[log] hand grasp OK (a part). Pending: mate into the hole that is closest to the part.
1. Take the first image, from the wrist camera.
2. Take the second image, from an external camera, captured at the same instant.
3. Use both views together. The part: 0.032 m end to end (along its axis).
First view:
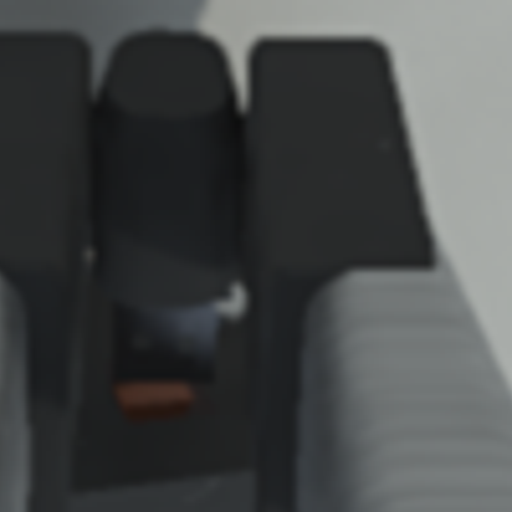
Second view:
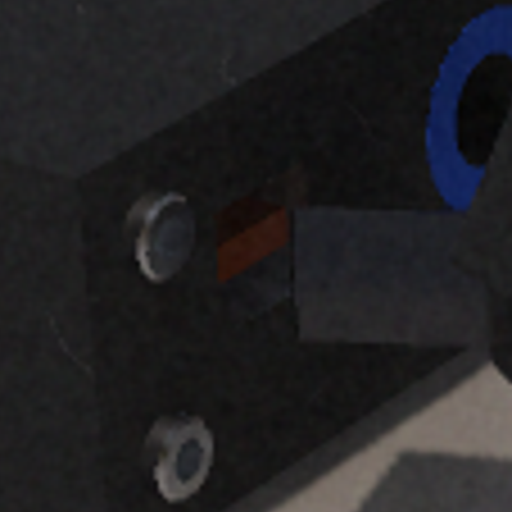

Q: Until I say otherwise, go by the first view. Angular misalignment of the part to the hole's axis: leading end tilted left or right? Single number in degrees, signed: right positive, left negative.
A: 12
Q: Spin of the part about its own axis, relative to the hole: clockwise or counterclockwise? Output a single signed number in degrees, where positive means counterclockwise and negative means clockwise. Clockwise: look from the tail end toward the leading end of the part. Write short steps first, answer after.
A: Across its leading end, its midline runs from (115, 348) to (213, 350)
Matched to the hole, that would run from (118, 364) to (209, 335)
So it's rolled about 23° clockwise
Final answer: -23
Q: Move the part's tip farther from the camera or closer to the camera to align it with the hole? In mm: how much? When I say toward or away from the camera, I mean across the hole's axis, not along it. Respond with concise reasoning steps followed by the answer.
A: The first view: leading end at (164, 349), hole at (155, 385)
The second view: leading end at (315, 272), hole at (263, 248)
Let g be the gap along the axis, d the offset away from the first view's camera, and s the offset to the right in the first view
s ≈ -0.4 mm
In the first view it looks 3.0 mm out along the axis: 0.75 g + 0.66 d = 3.0
In the second view it looks 0.5 mm across the axis (down is positive): 0.99 d - 0.1 s = 0.5
Solving: g = 3.6 mm, d = 0.5 mm
Final answer: 0.5 mm closer
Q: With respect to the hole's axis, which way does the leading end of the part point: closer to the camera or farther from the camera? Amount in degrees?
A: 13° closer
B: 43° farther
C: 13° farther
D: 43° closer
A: C
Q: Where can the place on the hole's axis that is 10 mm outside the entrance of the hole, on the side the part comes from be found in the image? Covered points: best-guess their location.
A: (188, 298)
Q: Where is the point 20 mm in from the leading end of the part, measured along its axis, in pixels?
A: (167, 187)
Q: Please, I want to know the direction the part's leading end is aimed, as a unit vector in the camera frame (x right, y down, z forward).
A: [-0.03, 0.77, 0.63]
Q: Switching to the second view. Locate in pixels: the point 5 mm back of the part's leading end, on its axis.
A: (399, 275)
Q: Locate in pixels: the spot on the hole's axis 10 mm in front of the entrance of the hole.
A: (407, 286)
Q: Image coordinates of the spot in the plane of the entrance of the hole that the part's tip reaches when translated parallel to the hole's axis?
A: (264, 258)
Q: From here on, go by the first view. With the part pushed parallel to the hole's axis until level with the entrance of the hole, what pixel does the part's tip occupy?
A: (153, 380)
